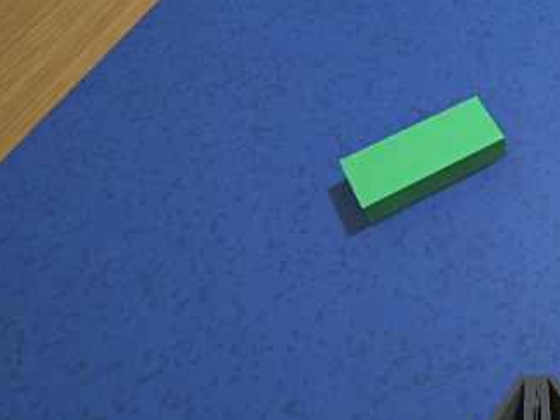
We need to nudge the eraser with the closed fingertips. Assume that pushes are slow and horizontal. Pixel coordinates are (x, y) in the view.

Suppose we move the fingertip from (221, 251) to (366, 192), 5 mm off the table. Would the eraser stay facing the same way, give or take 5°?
Yes
